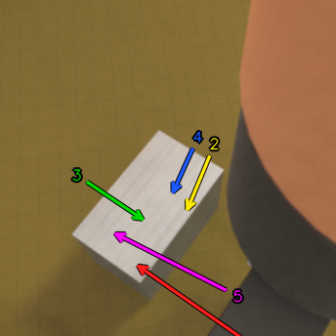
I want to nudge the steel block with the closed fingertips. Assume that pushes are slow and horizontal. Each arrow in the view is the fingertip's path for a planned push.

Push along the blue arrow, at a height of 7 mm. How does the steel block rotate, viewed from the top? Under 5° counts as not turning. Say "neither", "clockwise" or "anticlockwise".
neither
